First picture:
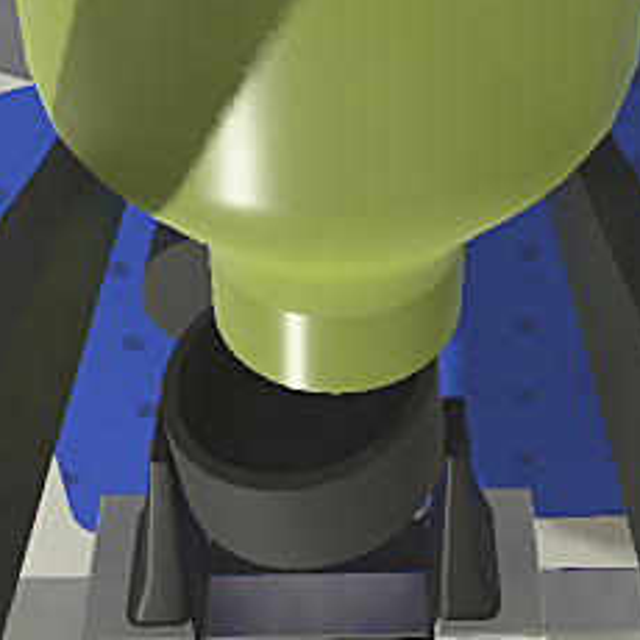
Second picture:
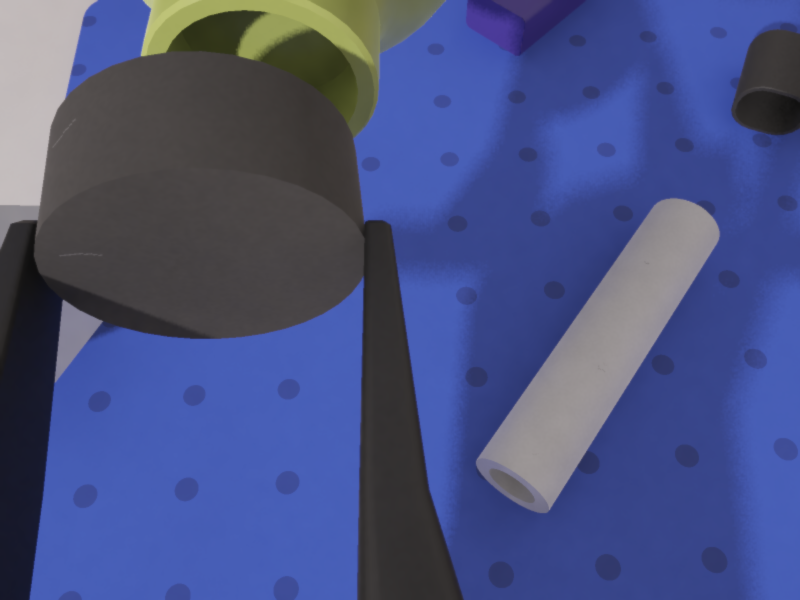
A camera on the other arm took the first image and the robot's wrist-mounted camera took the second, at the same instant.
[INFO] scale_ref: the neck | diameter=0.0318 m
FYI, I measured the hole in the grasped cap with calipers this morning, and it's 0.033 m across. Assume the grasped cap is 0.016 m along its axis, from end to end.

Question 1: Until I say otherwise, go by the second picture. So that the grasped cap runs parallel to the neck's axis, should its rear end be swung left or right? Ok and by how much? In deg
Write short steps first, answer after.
Leading end at [210, 162]
10 mm back along its center line: [210, 227]
If it were straight, that would be at [200, 227]
The difference has a component of 10.2 px right
At about 8.57 px/mm, that's 10.2 / 8.57 = 1.2 mm
Its rear end leans asin(1.2 / 10) = 7° that way, so its leading end points left
=> 7 deg left
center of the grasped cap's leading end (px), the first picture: [298, 367]
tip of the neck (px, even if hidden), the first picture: [338, 297]
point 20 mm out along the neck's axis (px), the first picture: [338, 404]
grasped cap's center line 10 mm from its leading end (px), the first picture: [308, 417]
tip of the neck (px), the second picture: [262, 89]
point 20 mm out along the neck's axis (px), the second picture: [247, 209]
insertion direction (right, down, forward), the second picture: [0.00, -0.88, 0.48]
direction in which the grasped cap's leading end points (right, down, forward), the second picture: [-0.12, -0.87, 0.47]
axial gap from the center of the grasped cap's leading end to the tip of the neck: 12.7 mm
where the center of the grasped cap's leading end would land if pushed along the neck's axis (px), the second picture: [222, 89]
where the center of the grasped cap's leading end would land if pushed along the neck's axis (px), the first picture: [295, 298]
